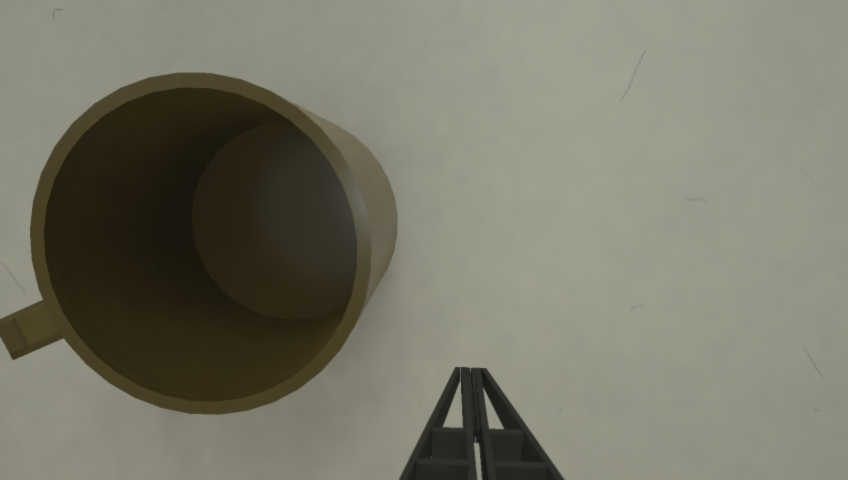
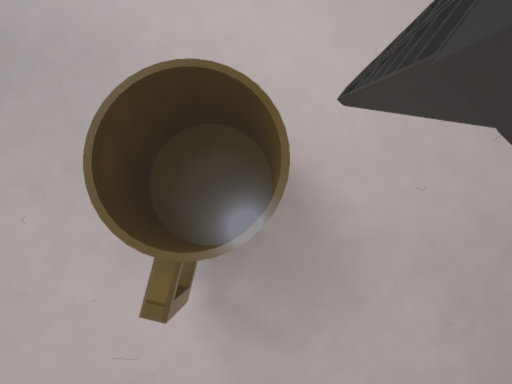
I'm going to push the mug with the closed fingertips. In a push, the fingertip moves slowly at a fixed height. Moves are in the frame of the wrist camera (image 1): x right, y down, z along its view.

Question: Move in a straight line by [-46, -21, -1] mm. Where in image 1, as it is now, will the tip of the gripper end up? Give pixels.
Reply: [305, 299]

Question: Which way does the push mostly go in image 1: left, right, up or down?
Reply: left

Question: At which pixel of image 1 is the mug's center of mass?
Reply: [248, 237]

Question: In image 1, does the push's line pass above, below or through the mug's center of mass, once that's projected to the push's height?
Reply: Through it

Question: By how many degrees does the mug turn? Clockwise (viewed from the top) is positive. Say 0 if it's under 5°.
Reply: 0
